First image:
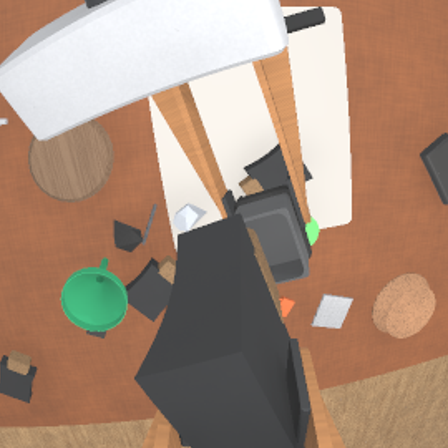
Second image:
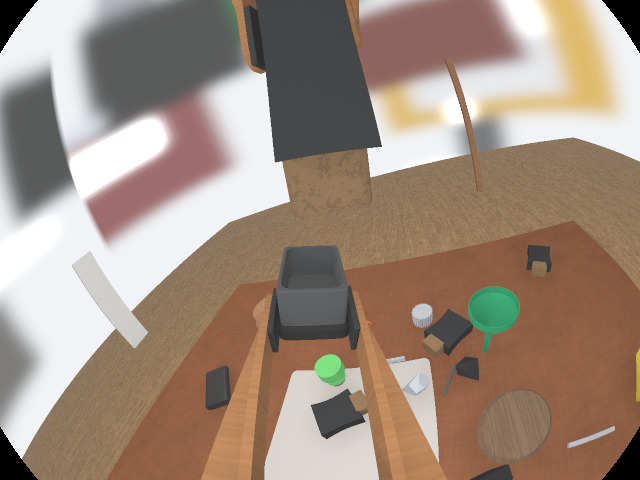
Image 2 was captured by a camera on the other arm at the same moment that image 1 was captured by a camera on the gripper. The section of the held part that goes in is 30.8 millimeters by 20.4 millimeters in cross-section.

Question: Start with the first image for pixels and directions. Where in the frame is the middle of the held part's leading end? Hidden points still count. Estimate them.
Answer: x=239, y=270
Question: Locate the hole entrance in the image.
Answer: x=271, y=250
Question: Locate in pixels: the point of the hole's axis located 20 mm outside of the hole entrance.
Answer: x=268, y=277
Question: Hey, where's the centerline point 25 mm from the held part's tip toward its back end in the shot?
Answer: x=240, y=313
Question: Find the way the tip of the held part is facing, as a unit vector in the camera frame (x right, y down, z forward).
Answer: [-0.06, -0.46, 0.89]
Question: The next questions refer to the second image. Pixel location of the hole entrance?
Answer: x=311, y=264
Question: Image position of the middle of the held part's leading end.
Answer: x=329, y=199
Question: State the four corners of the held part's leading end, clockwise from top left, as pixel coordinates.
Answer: x=299, y=193, x=352, y=185, x=373, y=207, x=294, y=220
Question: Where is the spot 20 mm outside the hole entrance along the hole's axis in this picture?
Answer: x=309, y=215
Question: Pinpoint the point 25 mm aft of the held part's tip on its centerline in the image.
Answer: x=315, y=115
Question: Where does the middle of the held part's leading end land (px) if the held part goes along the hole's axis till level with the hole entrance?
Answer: x=328, y=279
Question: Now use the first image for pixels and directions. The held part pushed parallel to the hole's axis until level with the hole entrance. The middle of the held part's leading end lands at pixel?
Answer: x=249, y=232
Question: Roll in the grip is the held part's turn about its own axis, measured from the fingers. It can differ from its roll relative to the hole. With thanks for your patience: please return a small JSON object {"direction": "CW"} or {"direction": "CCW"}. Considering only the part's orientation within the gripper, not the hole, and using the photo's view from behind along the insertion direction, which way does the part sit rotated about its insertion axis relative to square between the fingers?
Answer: {"direction": "CCW"}
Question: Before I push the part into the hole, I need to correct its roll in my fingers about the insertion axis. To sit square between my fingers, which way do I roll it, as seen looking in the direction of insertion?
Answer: Clockwise
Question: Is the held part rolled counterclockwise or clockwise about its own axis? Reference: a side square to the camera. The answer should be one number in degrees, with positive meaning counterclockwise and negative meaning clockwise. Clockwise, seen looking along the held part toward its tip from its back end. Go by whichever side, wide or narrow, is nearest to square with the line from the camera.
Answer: 20
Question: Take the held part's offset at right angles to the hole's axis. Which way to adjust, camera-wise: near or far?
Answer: Far.
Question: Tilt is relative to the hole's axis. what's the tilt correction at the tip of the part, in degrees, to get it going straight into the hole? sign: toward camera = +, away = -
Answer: +4°
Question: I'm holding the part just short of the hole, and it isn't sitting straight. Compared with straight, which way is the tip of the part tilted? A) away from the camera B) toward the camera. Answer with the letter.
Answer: A
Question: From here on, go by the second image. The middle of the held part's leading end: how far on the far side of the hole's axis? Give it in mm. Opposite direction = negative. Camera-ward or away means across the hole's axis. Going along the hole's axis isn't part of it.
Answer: -10.9
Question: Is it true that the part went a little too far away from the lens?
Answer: No
